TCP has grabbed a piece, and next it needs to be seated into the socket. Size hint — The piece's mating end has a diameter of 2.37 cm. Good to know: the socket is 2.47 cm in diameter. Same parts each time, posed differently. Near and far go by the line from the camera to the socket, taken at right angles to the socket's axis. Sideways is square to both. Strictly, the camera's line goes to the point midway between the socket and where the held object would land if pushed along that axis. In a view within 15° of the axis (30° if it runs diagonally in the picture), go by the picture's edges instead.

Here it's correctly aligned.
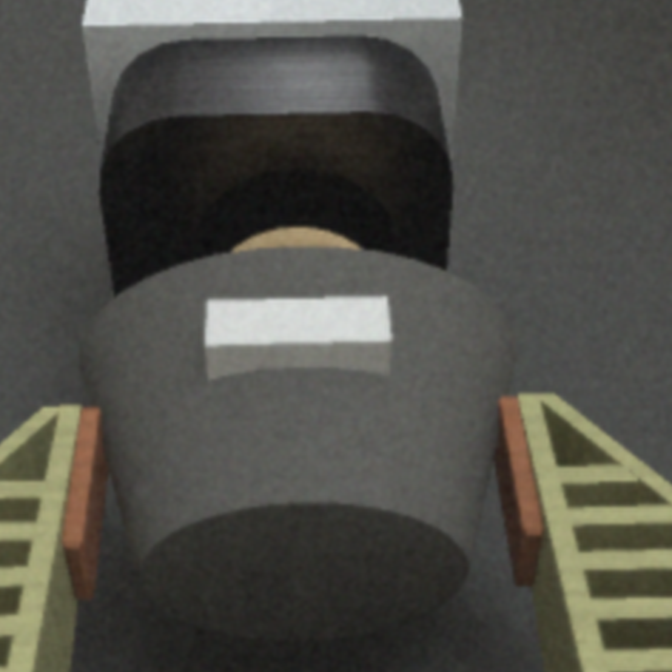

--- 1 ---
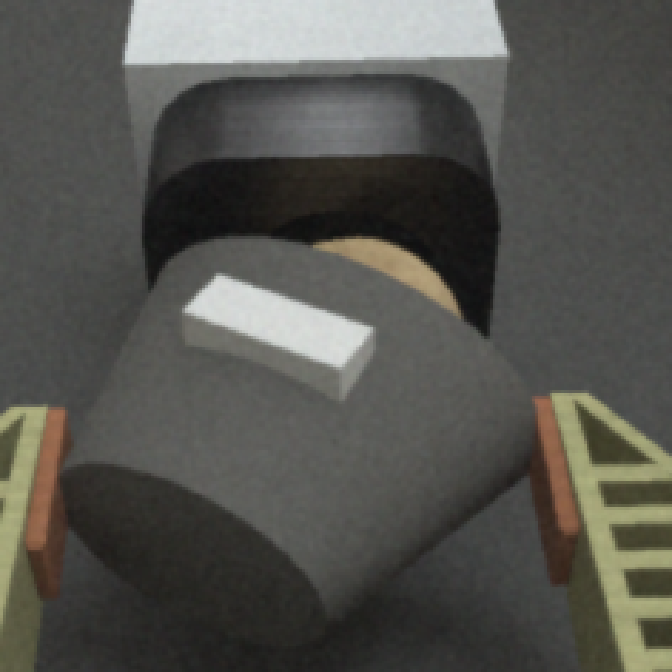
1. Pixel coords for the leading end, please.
(383, 315)
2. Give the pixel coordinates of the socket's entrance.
(339, 298)
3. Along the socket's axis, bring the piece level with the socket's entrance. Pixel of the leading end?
(380, 281)
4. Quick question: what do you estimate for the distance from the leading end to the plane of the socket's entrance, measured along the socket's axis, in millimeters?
6.2 mm

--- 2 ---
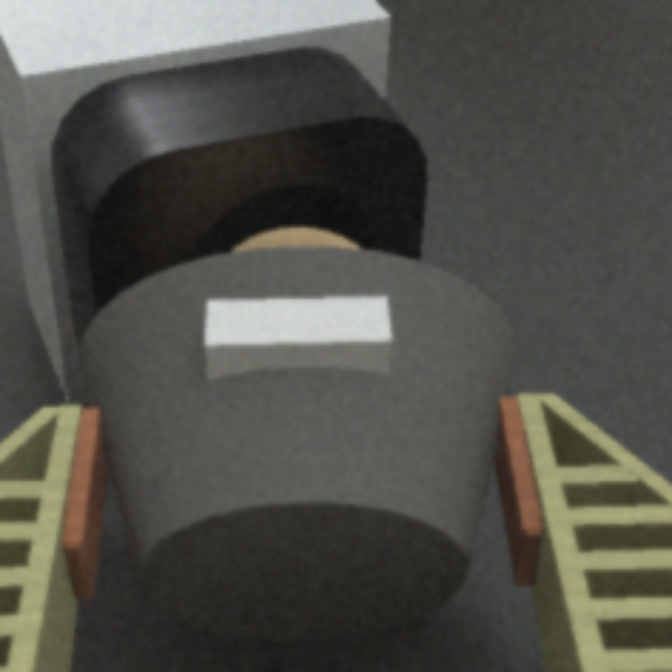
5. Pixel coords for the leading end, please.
(297, 300)
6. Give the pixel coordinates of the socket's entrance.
(281, 277)
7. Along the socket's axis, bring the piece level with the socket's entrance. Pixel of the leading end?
(281, 275)
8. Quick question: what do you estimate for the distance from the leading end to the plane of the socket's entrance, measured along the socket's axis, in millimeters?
5.1 mm

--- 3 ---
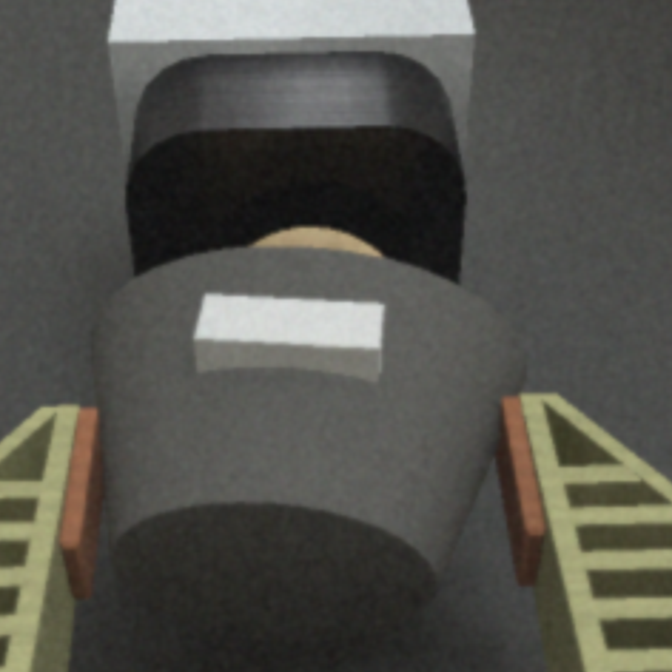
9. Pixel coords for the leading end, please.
(315, 300)
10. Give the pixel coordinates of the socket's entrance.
(314, 265)
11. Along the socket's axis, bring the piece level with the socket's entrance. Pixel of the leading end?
(313, 237)
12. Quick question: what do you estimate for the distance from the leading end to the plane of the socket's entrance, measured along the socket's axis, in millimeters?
12.1 mm

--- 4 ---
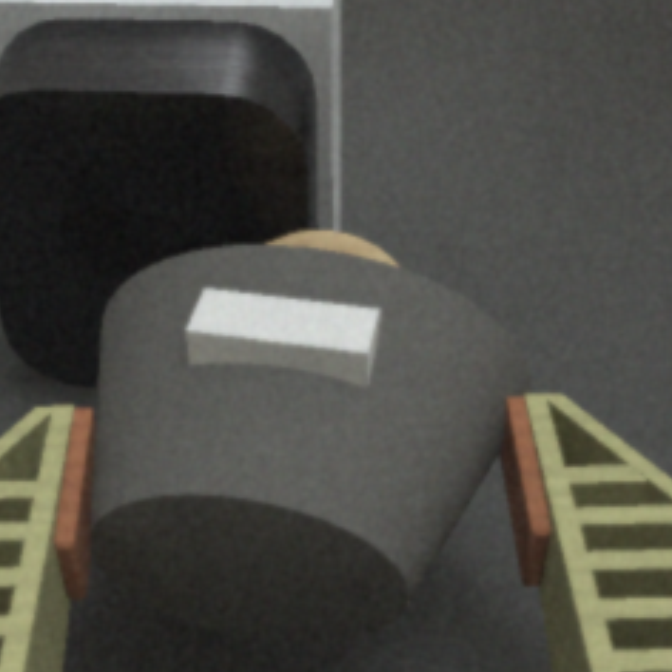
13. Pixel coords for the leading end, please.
(330, 303)
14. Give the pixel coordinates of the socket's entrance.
(160, 235)
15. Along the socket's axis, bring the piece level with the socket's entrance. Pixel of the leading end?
(335, 241)
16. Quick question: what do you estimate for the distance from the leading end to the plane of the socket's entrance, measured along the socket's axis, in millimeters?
12.0 mm

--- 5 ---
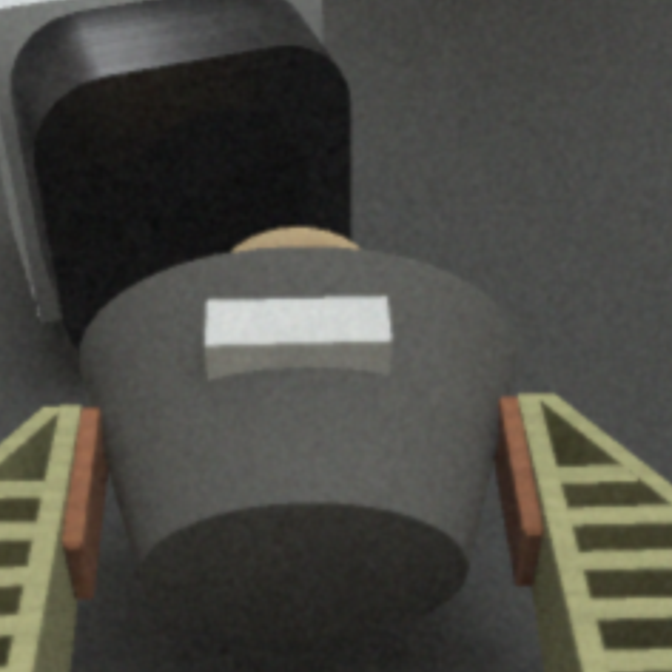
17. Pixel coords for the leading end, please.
(297, 300)
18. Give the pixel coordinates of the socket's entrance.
(218, 197)
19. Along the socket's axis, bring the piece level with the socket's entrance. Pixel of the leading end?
(234, 182)
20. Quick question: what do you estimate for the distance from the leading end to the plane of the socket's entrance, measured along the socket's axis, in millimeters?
25.6 mm

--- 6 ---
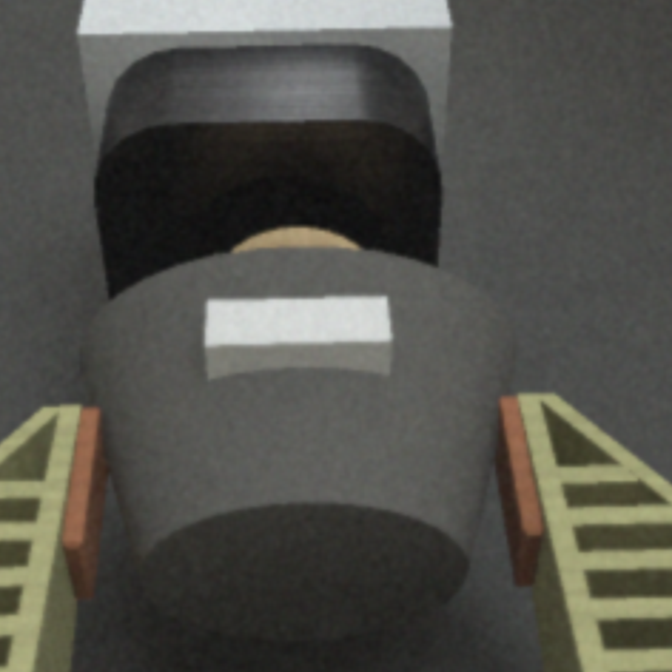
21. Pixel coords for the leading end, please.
(297, 300)
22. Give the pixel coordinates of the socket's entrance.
(288, 262)
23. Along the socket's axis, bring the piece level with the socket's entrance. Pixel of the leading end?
(295, 250)
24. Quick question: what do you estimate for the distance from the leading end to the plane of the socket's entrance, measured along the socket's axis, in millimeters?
9.6 mm

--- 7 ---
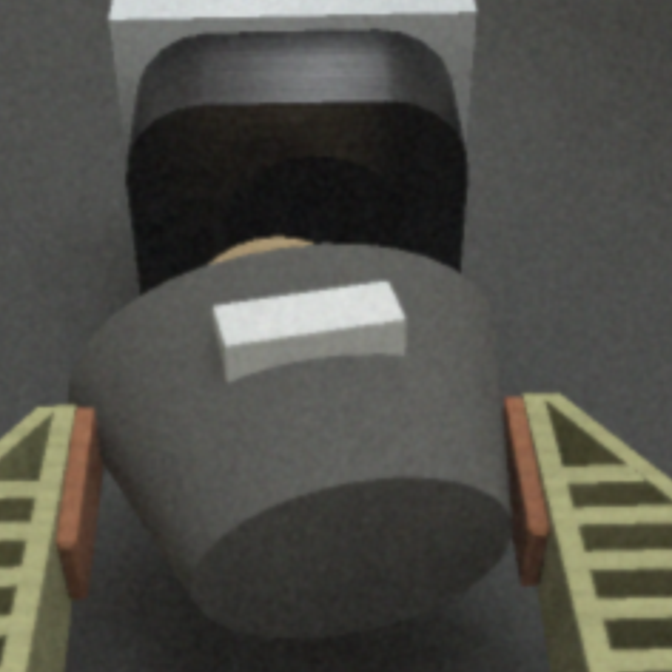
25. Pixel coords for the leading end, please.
(268, 314)
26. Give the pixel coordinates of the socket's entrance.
(315, 244)
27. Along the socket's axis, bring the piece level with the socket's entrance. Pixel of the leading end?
(268, 244)
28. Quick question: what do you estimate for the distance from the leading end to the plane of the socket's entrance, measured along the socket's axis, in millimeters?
13.7 mm
